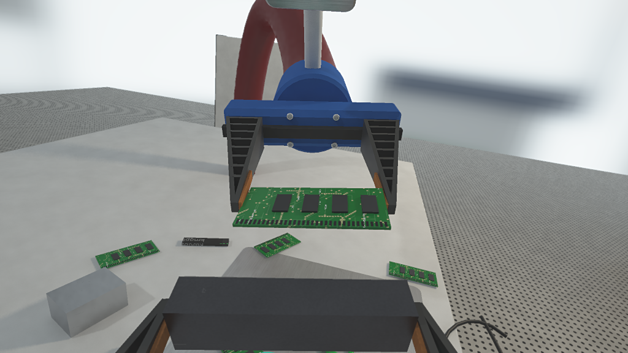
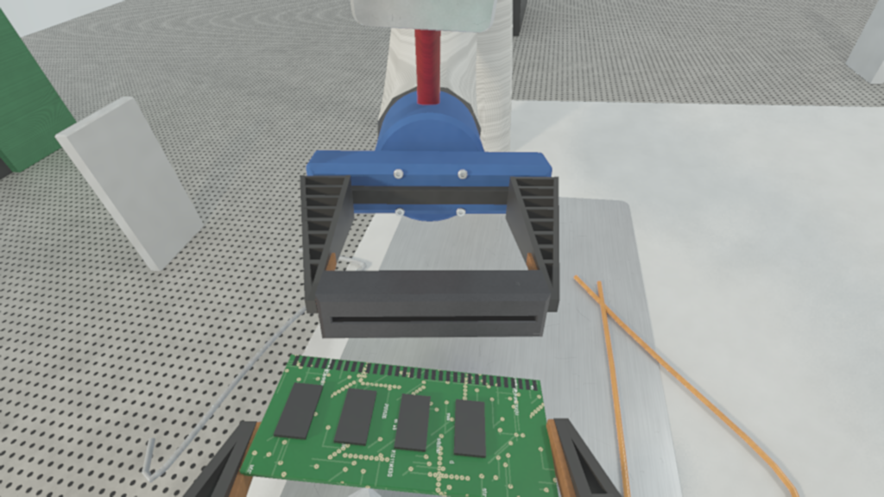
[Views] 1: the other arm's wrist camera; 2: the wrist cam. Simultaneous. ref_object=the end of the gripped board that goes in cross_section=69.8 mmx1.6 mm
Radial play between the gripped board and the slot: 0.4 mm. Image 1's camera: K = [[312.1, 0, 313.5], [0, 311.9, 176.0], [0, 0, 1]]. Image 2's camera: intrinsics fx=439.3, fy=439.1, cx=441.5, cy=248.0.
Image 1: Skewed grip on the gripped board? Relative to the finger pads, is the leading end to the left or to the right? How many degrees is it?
left, 5°
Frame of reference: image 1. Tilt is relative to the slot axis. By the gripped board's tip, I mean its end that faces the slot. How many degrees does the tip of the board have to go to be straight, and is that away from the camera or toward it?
3°, away from the camera
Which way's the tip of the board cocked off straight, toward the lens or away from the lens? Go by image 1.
Toward
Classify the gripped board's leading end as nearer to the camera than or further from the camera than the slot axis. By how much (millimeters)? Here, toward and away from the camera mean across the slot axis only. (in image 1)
nearer, 7.1 mm
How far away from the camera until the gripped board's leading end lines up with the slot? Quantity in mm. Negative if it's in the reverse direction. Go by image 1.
7.1
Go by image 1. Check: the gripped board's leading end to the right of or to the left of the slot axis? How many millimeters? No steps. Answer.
right, 6.0 mm
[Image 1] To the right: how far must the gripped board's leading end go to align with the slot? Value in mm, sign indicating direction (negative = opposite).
-6.0
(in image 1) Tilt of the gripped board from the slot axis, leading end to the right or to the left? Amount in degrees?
left, 5°
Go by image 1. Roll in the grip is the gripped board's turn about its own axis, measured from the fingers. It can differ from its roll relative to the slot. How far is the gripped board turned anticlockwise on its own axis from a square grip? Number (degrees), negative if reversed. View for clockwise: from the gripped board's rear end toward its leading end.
-3
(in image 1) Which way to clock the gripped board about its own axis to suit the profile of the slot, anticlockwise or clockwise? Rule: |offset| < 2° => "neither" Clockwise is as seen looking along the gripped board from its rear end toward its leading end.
anticlockwise
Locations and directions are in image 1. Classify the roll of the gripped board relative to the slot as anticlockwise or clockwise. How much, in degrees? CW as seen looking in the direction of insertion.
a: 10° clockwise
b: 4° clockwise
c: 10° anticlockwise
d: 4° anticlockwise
b
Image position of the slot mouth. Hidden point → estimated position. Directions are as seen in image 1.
(293, 292)
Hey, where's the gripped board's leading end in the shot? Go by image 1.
(310, 227)
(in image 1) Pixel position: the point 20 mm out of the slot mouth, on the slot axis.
(295, 253)
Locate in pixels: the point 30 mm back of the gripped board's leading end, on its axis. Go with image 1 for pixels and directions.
(315, 192)
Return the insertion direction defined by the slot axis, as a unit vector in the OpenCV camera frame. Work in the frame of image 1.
[0.01, 0.52, -0.86]
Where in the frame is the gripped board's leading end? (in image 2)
(415, 368)
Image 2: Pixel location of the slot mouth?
(435, 319)
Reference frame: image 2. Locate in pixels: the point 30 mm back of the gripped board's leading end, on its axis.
(401, 474)
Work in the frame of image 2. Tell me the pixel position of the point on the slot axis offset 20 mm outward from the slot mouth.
(436, 363)
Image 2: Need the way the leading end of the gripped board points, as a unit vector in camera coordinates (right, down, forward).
[0.05, -0.56, 0.82]
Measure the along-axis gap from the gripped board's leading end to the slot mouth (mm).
28.8 mm
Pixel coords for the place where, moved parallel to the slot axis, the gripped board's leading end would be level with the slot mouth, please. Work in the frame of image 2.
(417, 303)
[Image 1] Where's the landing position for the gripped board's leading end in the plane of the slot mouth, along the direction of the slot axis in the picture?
(309, 279)
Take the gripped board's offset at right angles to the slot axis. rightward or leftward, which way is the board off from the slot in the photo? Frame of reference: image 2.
leftward
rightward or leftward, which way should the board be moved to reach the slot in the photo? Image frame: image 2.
rightward
